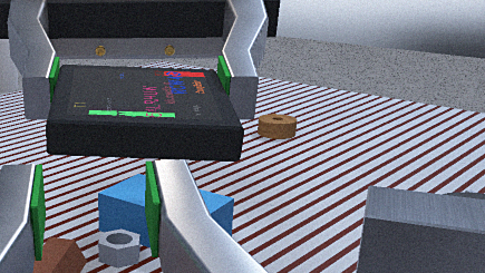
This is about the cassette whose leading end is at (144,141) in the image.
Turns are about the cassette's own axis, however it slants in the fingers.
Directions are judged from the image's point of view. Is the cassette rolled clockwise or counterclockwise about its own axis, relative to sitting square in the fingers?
clockwise
